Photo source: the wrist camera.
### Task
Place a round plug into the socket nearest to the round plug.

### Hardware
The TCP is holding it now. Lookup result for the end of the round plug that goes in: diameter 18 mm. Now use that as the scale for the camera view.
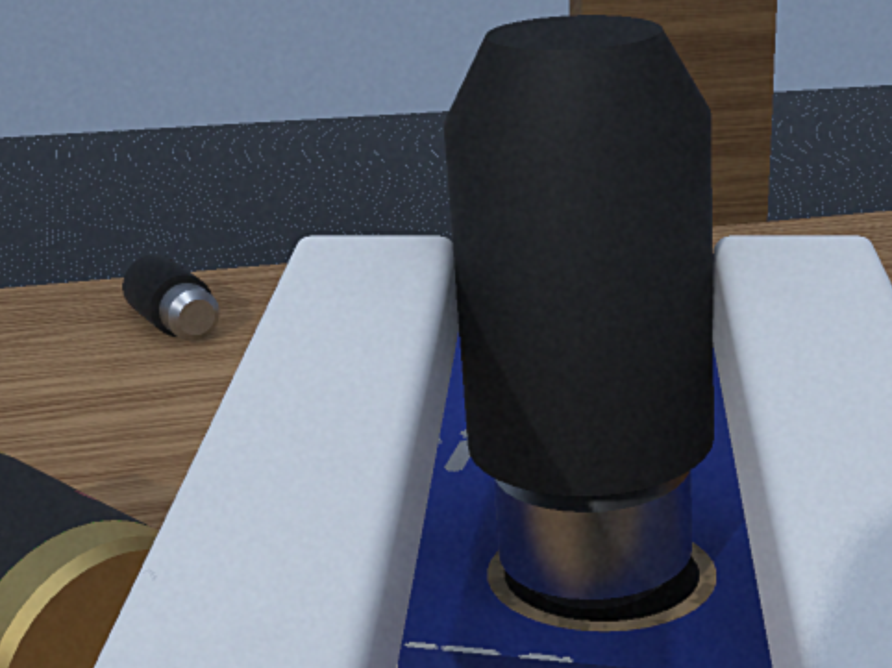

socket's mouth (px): [601, 572]
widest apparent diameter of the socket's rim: 195 px
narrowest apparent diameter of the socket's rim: 95 px
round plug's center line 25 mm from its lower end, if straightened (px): [598, 319]
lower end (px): [596, 572]
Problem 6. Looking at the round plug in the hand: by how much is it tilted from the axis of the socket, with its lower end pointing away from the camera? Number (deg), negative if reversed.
3
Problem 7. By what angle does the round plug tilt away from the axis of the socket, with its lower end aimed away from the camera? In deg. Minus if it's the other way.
3
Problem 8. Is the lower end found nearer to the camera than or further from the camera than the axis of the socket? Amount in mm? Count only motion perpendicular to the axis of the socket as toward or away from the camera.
1.1 mm nearer
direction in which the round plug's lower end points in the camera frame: [0.04, 0.93, 0.37]
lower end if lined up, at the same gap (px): [602, 566]
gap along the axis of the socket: 0.5 mm
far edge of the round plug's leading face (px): [596, 538]
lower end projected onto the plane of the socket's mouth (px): [596, 577]
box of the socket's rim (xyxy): [504, 527, 699, 622]
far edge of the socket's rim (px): [602, 527]
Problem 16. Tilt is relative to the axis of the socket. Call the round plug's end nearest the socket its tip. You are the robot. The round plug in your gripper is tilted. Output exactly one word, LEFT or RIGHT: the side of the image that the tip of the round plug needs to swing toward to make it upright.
LEFT
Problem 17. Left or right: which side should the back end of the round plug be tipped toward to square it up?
Right
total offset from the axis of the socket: 1.2 mm
